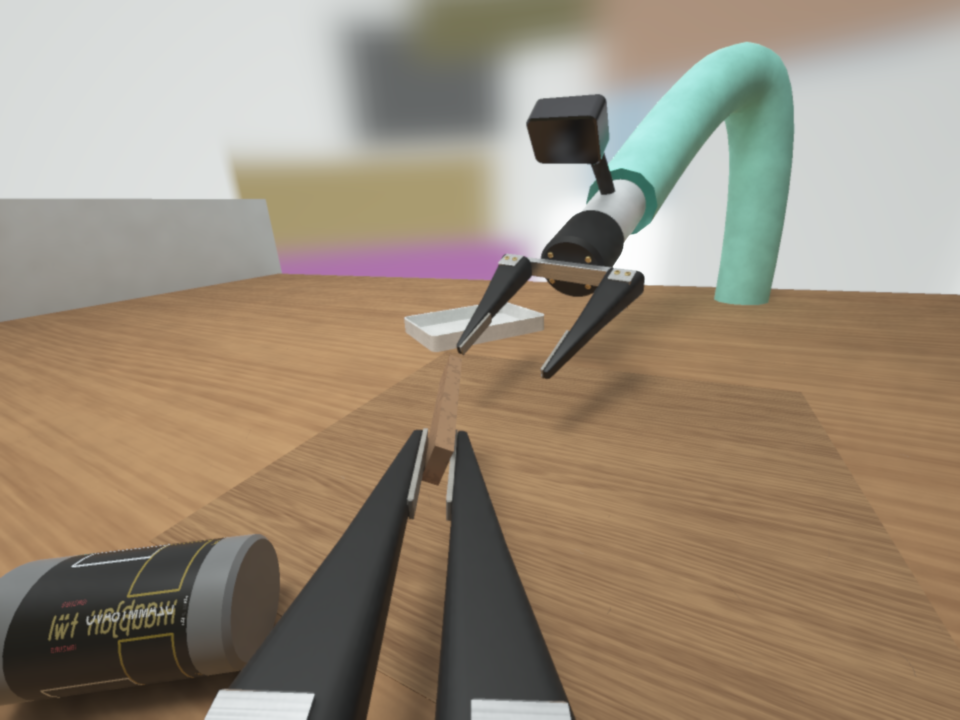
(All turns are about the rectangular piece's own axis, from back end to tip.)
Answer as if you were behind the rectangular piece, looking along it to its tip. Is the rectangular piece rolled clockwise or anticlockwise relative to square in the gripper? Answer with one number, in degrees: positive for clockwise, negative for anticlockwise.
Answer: +20
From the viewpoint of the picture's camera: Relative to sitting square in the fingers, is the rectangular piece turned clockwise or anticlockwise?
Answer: clockwise
